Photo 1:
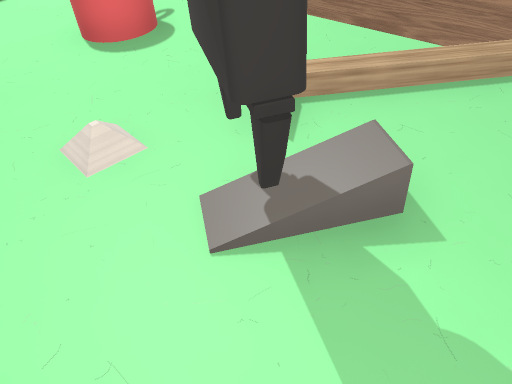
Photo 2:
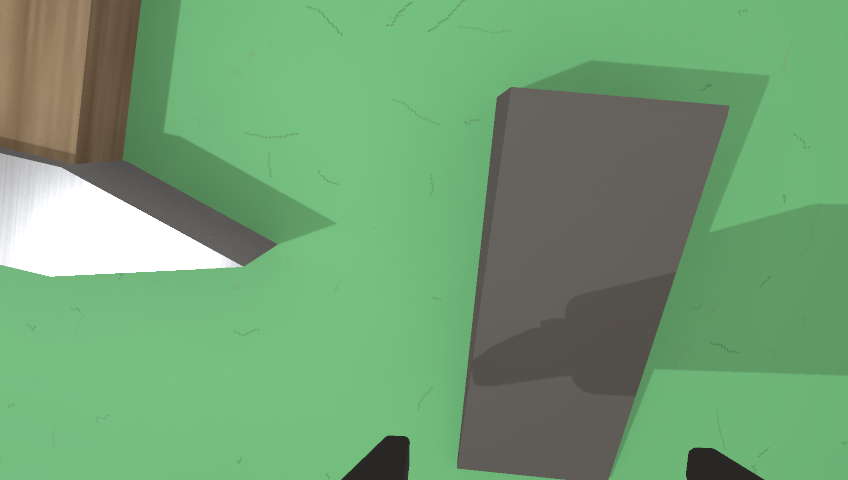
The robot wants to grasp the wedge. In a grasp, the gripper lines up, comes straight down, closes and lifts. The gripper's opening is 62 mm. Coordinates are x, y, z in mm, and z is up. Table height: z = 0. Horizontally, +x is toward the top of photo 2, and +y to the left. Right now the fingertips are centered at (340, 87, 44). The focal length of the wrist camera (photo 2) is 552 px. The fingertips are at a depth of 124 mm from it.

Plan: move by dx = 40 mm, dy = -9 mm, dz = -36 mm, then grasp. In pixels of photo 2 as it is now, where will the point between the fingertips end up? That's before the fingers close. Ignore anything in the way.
(564, 250)

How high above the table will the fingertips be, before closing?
7 mm

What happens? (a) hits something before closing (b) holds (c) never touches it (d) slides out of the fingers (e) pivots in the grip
b

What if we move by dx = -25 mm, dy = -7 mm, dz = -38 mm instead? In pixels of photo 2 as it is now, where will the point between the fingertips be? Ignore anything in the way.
(544, 461)

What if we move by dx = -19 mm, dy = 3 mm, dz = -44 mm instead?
(510, 433)
